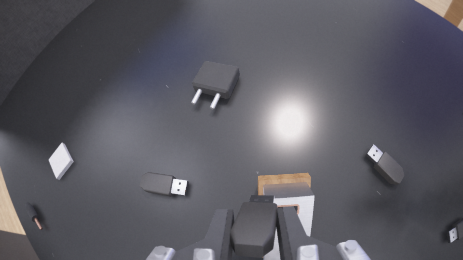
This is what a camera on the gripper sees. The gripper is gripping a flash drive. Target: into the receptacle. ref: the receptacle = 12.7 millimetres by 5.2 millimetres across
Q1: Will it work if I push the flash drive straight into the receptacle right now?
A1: No. Swing the flash drive's back end 9° right, pivoting on its tip. Shift the flash drive 10.8 mm right and 11.5 mm to the far side. Then push it straight in.
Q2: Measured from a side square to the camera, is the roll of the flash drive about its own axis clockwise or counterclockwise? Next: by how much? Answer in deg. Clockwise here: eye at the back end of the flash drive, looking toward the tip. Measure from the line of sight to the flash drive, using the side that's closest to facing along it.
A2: counterclockwise, 13°
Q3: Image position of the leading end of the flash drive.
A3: [262, 198]
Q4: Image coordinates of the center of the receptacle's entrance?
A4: [286, 210]
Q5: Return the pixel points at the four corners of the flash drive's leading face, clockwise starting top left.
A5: [251, 194], [274, 195], [274, 202], [251, 202]
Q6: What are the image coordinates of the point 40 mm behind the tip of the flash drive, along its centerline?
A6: [249, 249]
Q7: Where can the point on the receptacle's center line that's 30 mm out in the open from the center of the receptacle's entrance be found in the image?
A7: [295, 245]
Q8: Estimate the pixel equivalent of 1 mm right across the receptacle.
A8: 1.8
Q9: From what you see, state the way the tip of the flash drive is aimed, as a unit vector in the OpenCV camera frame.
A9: [0.25, -0.17, 0.95]
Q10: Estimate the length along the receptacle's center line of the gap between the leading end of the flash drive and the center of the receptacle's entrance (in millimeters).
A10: 2.3 mm
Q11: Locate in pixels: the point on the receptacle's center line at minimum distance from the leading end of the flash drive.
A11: [286, 212]
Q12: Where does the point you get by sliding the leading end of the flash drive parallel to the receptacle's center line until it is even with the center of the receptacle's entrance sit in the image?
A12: [262, 196]
